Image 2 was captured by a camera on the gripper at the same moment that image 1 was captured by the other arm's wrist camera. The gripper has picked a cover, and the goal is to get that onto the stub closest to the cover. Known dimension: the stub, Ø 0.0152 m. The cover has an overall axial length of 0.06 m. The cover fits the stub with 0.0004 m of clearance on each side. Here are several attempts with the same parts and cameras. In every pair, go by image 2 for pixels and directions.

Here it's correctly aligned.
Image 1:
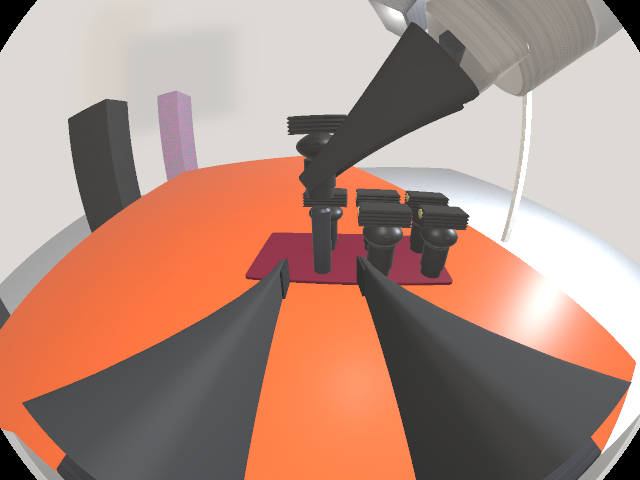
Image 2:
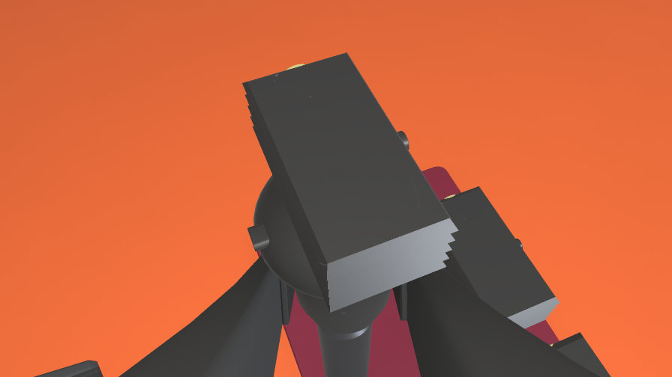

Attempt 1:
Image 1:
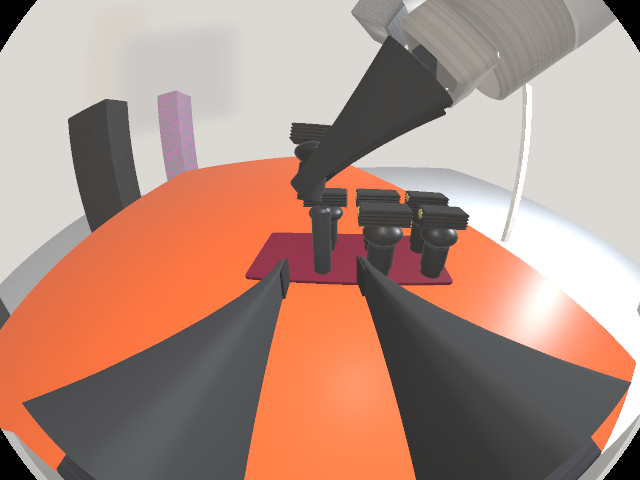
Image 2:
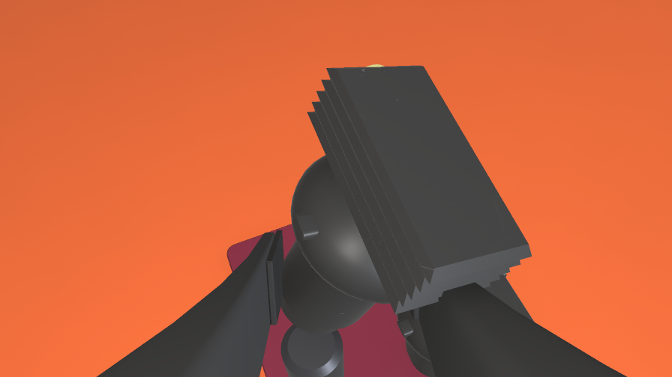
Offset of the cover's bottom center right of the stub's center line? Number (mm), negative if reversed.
3.1
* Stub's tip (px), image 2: (311, 345)

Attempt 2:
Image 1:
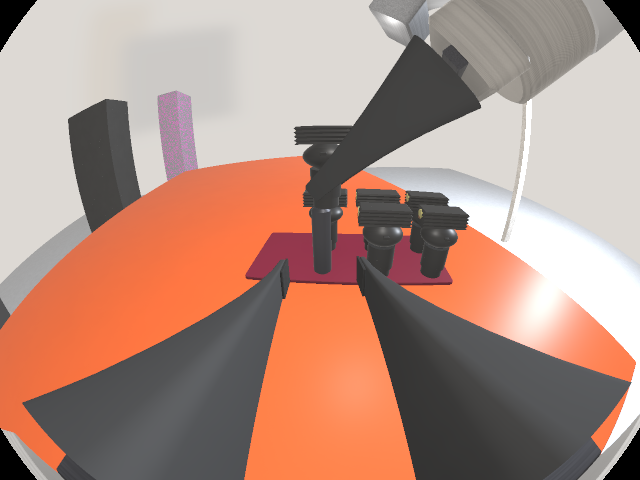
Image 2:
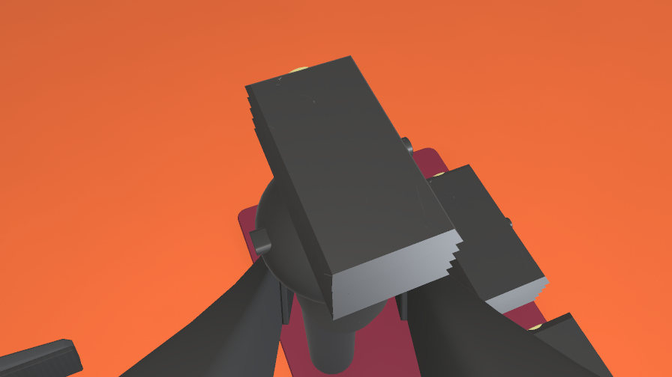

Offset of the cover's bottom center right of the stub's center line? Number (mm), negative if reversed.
3.6
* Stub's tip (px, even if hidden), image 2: (328, 287)

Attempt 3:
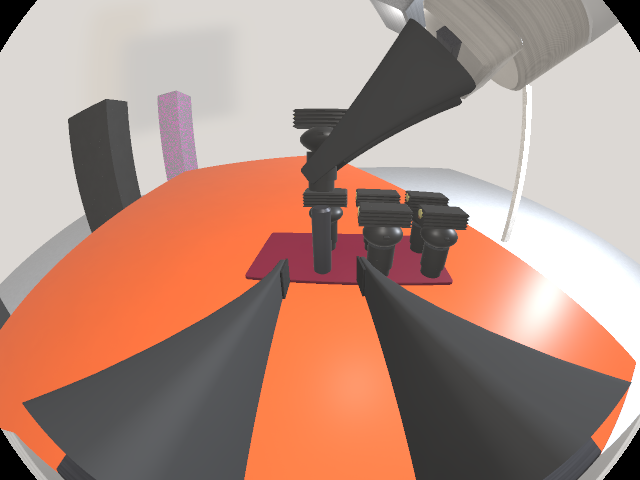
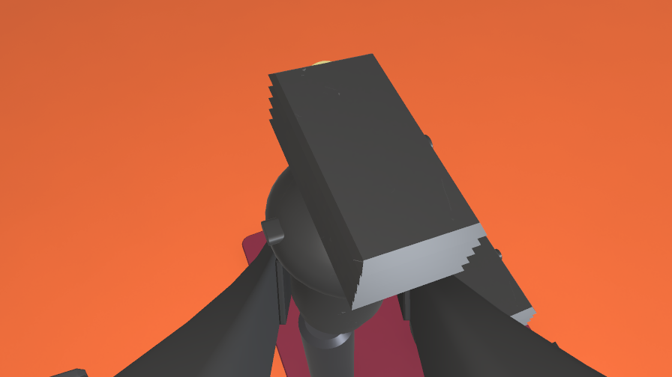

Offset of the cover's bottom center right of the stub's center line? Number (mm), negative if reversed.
2.8
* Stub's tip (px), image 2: (326, 318)

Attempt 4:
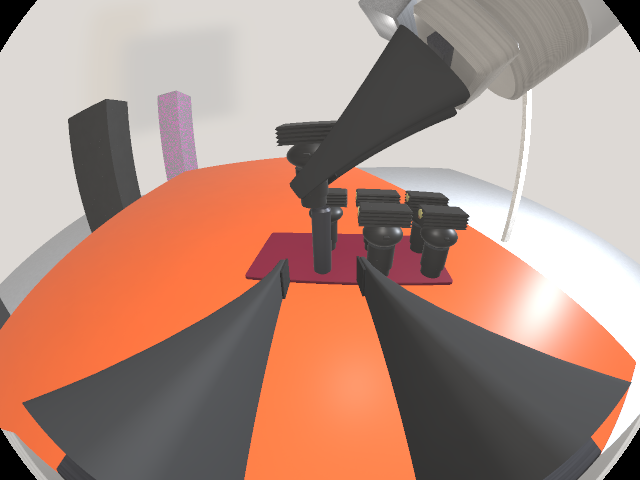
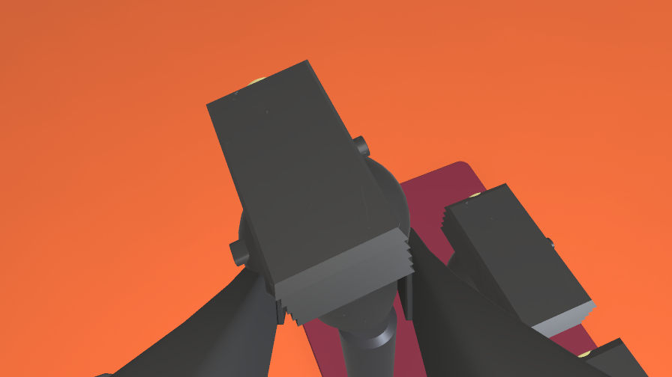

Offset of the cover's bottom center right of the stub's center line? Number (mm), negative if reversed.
-2.1
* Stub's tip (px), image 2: (366, 316)
